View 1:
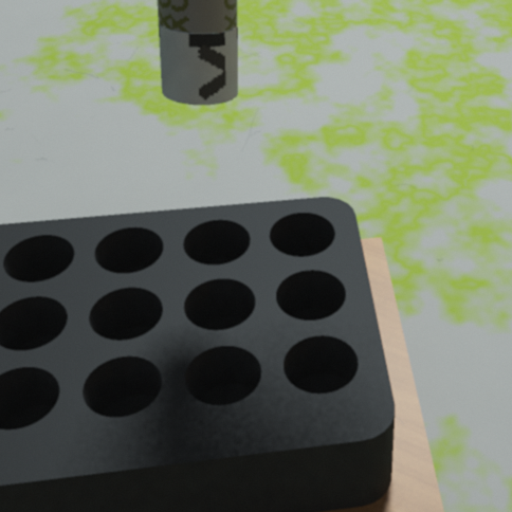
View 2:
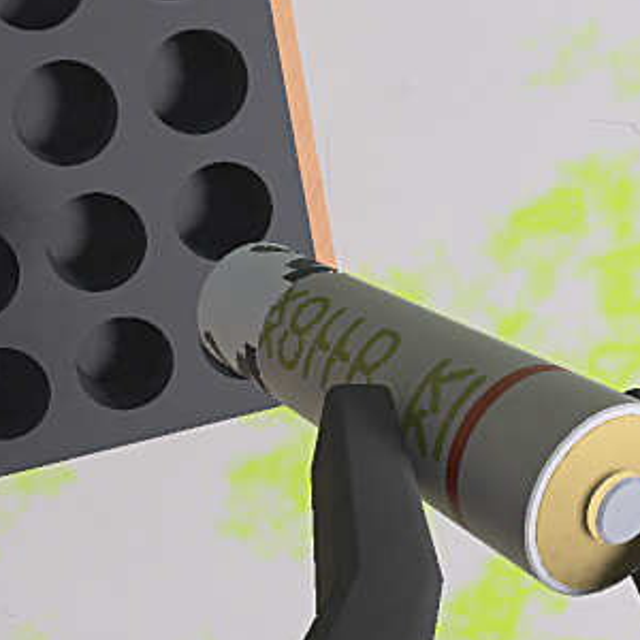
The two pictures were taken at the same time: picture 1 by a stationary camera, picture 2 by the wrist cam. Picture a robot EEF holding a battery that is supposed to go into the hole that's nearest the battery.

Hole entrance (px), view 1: (216, 241)
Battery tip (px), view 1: (200, 94)
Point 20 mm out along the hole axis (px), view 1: (206, 173)
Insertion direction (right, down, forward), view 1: [-0.03, 0.70, 0.72]
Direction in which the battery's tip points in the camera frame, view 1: [-0.08, 0.87, 0.49]
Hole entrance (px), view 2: (223, 212)
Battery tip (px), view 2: (254, 304)
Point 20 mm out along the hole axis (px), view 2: (252, 238)
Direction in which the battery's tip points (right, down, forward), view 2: [-0.38, -0.26, 0.89]
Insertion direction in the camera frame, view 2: [-0.11, -0.25, 0.96]
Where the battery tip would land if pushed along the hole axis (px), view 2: (188, 230)
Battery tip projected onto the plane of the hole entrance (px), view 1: (224, 258)

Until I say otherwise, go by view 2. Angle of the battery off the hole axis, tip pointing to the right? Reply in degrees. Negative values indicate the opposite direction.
-16.0

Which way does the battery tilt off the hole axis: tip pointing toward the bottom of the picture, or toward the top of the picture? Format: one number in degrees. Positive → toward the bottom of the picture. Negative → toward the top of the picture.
-1.9

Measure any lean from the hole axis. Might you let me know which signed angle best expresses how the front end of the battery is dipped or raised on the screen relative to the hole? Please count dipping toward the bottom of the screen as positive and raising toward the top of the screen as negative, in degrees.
-1.9°

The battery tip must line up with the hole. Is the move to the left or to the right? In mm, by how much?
Right, 5.2 mm

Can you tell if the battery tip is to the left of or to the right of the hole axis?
Left

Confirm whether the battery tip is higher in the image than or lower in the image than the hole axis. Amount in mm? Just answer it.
Lower, 2.7 mm

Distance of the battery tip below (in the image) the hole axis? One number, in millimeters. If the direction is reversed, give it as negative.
2.7

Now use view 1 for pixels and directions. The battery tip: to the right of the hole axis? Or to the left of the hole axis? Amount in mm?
Right, 1.1 mm

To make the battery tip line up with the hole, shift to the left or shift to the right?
Left

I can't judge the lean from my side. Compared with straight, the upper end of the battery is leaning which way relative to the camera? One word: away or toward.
away

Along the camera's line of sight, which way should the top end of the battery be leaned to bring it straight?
Toward the camera
